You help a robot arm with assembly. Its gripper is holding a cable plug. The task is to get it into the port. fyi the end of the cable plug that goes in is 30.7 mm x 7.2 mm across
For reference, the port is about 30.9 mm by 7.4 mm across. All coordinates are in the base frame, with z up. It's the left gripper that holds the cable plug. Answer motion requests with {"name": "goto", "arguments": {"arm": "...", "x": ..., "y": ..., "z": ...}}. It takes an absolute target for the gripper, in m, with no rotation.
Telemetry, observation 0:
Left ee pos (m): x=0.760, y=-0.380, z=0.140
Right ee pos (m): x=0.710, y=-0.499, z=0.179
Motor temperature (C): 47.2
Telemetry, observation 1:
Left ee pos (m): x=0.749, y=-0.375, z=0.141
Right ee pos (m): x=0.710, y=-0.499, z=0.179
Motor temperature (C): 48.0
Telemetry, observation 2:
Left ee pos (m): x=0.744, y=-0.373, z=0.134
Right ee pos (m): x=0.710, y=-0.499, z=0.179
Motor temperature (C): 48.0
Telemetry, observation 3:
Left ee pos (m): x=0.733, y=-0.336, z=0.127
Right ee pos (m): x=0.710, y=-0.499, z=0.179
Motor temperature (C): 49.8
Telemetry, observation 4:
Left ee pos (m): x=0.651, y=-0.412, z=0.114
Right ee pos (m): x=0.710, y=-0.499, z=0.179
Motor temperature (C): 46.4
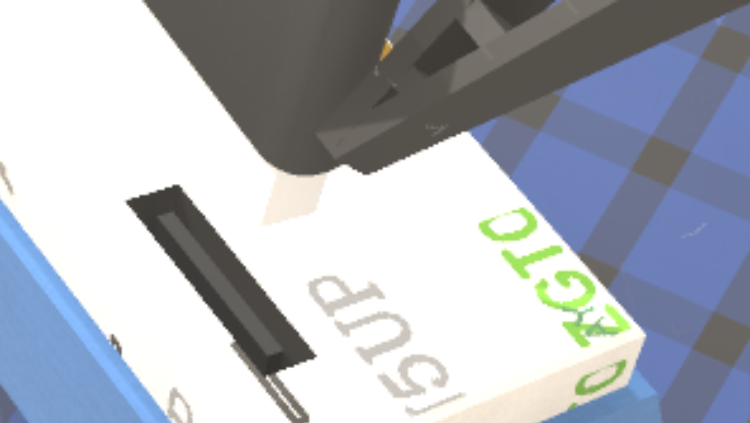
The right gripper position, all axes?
x=0.710, y=-0.499, z=0.179
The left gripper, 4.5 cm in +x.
{"name": "goto", "arguments": {"arm": "left", "x": 0.696, "y": -0.412, "z": 0.114}}
